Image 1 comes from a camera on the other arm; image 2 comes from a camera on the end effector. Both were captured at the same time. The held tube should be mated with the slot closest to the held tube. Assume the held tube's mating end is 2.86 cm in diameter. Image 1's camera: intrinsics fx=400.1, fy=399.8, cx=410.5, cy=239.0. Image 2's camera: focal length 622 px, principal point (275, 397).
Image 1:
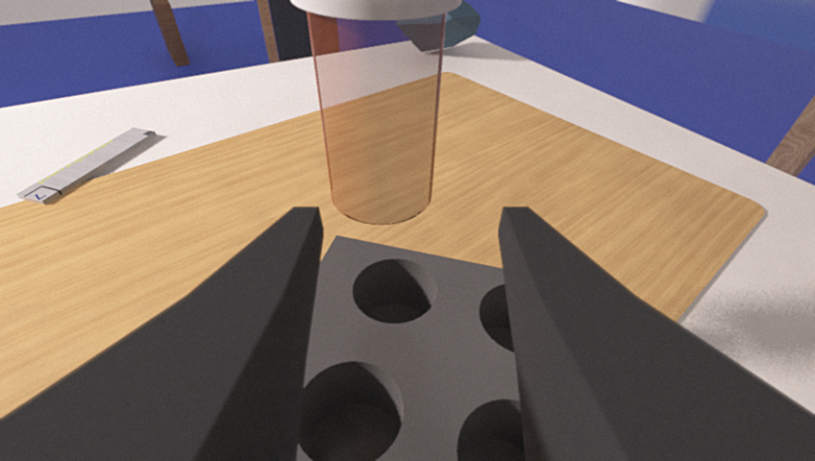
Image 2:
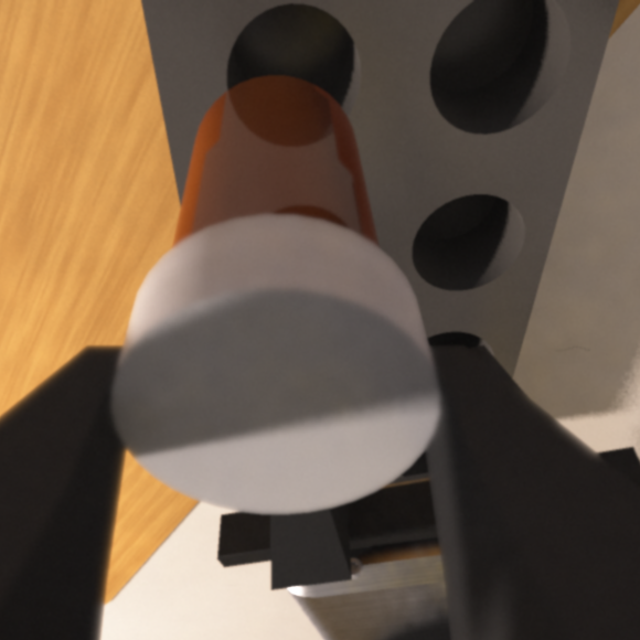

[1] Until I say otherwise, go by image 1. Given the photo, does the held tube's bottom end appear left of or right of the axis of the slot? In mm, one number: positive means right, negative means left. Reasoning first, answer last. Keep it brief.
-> Tip at (382, 195), slot at (394, 288)
Gap along the axis ≈ 39.8 mm
Pushed straight in, it lands at (384, 285)
Its miss has a component of 10.3 px left
Scale that way ≈ 2.82 px/mm
Offset = 10.3 / 2.82 = 3.7 mm
Answer: -3.7
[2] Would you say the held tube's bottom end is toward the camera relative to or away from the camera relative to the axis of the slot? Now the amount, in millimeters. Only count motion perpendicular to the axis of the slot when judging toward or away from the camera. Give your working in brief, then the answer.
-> Image 1: tip at (382, 195), slot at (394, 288)
Image 2: tip at (275, 159), slot at (293, 80)
Let g be the gap along the axis, d the offset away from image 1's camera, and s the offset to the right in image 1
s ≈ -3.6 mm
In image 1 it looks 26.8 mm out along the axis: 0.64 g + 0.76 d + 0.02 s = 26.8
In image 2 it looks 12.2 mm out along the axis: 0.32 g - 0.91 d - 0.27 s = 12.2
Solving: g = 40.0 mm, d = 1.7 mm
Answer: 1.7 mm away
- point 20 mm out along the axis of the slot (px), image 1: (394, 248)
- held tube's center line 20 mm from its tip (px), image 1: (380, 131)
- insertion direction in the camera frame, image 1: [-0.03, 0.73, 0.68]
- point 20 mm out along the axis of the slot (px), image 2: (295, 116)
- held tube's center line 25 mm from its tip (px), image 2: (275, 234)
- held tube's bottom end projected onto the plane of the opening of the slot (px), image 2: (275, 80)
